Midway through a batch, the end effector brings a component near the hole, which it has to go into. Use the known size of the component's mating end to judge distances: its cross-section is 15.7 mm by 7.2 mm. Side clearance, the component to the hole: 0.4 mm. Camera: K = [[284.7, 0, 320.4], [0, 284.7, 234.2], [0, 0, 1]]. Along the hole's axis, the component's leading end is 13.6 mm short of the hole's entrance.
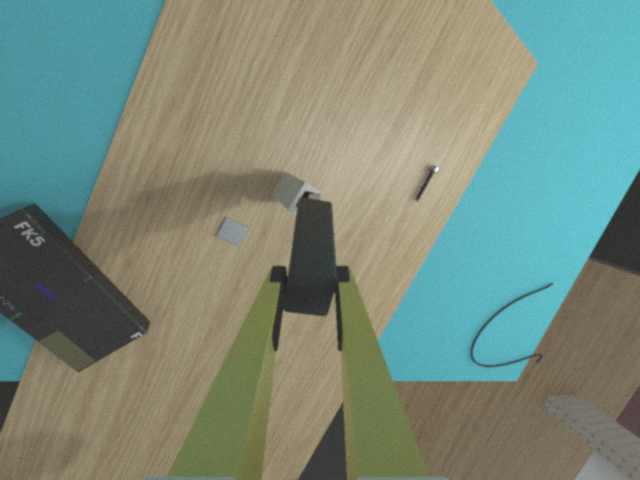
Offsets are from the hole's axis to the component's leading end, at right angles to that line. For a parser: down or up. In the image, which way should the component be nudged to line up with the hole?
down

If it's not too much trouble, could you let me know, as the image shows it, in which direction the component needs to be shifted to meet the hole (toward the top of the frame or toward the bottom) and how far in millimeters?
Toward the bottom of the frame, 1.7 mm

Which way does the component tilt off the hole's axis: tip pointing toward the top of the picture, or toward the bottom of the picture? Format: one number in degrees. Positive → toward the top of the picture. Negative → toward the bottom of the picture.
+15.0

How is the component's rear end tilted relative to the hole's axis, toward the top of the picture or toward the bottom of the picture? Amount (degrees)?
down, 15.0°

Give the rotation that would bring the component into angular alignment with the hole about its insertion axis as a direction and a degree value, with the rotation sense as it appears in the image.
clockwise 28.5 deg
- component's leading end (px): x=313, y=203
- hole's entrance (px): x=304, y=201
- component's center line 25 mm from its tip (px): x=312, y=224
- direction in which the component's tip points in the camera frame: [0.00, -0.58, 0.82]
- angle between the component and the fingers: 0.0°
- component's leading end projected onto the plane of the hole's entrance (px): x=306, y=198
